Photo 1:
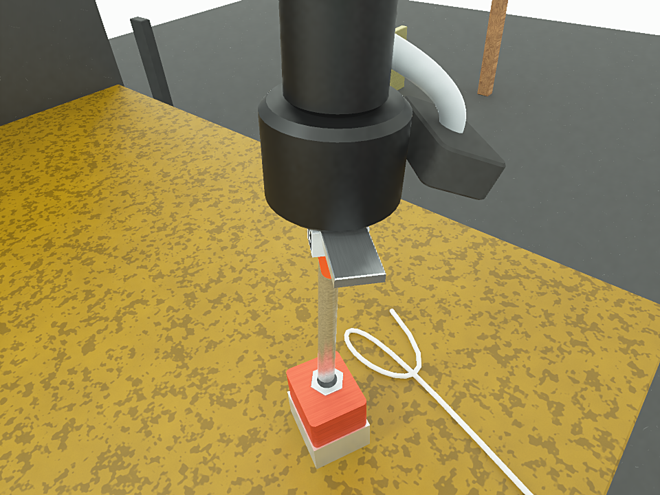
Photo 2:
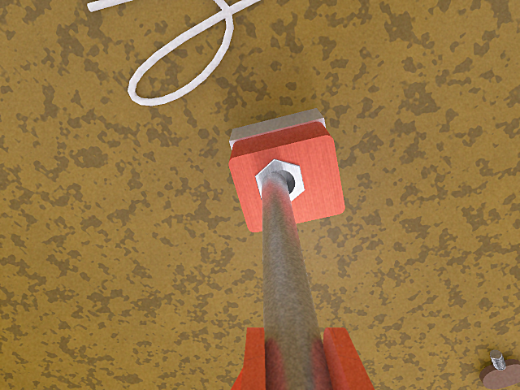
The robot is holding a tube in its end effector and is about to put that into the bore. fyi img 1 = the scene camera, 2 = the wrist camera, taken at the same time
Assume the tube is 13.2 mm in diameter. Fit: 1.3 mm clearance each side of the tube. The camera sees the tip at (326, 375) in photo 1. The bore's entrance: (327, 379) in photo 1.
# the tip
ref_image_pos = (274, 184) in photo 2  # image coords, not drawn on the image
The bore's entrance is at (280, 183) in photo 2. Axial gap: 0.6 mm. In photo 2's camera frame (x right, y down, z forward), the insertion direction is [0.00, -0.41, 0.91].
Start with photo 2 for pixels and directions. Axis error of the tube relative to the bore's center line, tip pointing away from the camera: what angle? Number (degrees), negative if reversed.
4
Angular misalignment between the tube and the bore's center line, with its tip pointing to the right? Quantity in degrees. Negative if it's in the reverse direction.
-1
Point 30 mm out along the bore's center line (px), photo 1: (324, 355)
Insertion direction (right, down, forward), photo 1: [0.05, 0.76, 0.64]
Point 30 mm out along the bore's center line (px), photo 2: (283, 209)
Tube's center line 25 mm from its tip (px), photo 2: (276, 202)
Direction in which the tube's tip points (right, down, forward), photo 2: [0.00, -0.35, 0.94]
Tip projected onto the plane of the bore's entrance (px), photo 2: (274, 184)
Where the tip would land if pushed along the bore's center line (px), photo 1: (326, 375)
